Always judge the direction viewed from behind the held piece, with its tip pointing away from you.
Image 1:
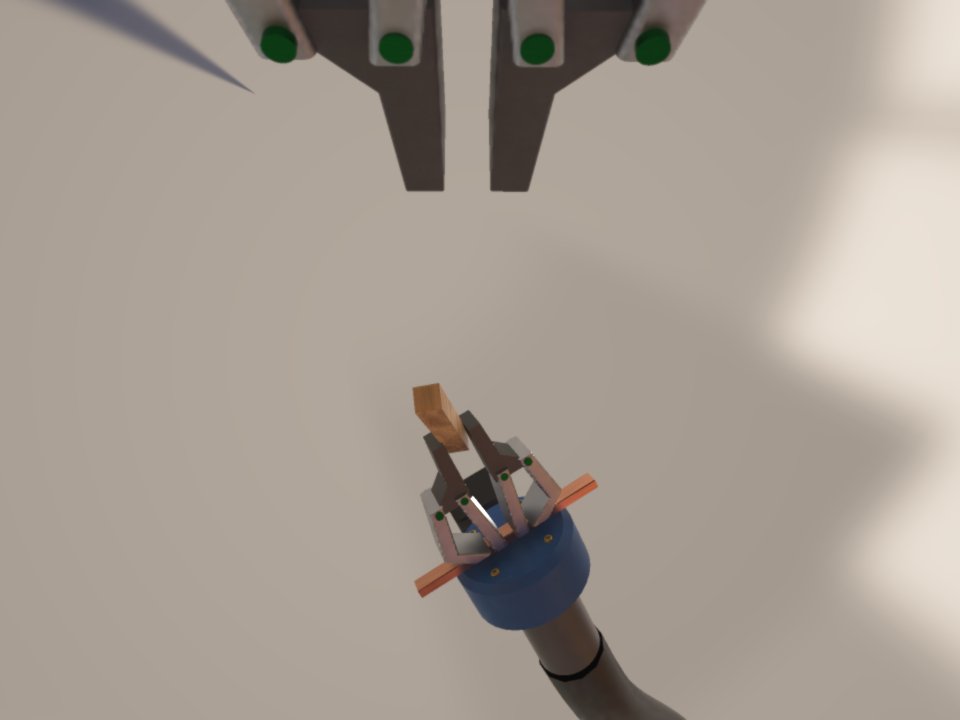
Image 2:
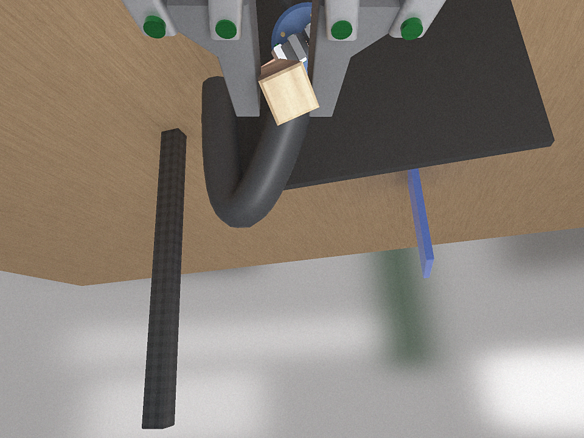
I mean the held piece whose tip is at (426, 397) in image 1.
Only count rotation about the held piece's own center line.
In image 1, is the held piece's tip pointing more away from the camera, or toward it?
Toward

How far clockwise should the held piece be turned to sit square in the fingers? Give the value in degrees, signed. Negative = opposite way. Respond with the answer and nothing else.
23.2
